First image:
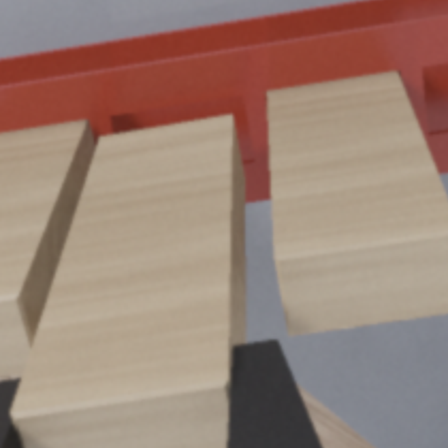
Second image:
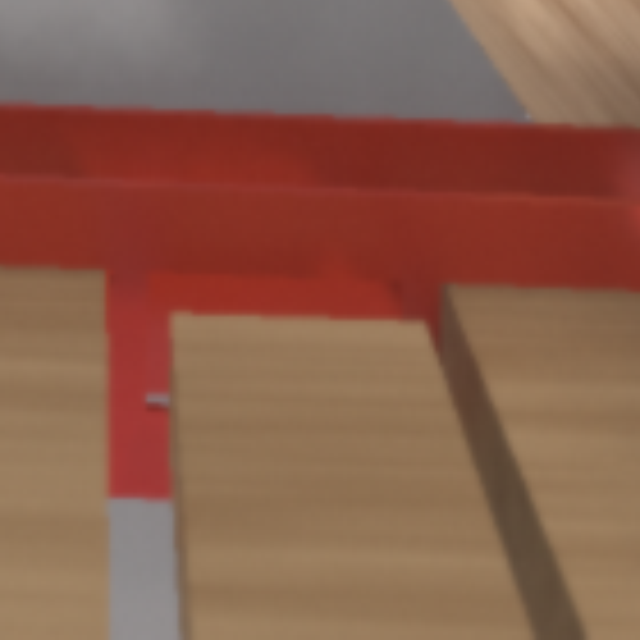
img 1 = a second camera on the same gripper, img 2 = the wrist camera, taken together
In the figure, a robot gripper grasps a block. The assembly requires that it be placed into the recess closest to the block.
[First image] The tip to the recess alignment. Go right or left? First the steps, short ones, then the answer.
Tip at (173, 156), recess at (182, 139)
Gap along the axis ≈ 7.2 mm
Pushed straight in, it lands at (175, 141)
Its miss has a component of 6.4 px left
Scale that way ≈ 5.23 px/mm
Offset = 6.4 / 5.23 = 1.2 mm
Answer: Right

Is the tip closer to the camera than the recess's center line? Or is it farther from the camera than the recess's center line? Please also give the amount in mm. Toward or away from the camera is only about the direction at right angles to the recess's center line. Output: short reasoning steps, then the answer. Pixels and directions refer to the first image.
The first image: tip at (173, 156), recess at (182, 139)
The second image: tip at (296, 381), recess at (274, 347)
Let g be the gap along the axis, d the offset away from the first image's camera, and s the offset to the right in the first image
s ≈ -1.2 mm
In the first image it looks 3.4 mm out along the axis: 0.37 g + 0.93 d + 0.01 s = 3.4
In the second image it looks 3.2 mm out along the axis: 0.45 g - 0.76 d - 0.48 s = 3.2
Solving: g = 7.2 mm, d = 0.8 mm
Answer: 0.8 mm farther
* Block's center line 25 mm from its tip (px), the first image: (164, 214)
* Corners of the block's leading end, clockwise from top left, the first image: (103, 138), (230, 116), (241, 174), (118, 194)
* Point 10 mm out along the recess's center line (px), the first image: (179, 159)
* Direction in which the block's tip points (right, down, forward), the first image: [-0.01, -0.43, 0.90]
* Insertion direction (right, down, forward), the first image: [0.00, -0.43, 0.90]
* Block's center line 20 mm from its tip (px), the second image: (319, 502)
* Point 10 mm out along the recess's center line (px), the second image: (284, 399)
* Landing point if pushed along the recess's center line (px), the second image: (288, 344)

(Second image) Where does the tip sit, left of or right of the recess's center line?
Right

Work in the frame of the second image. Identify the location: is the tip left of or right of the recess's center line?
Right
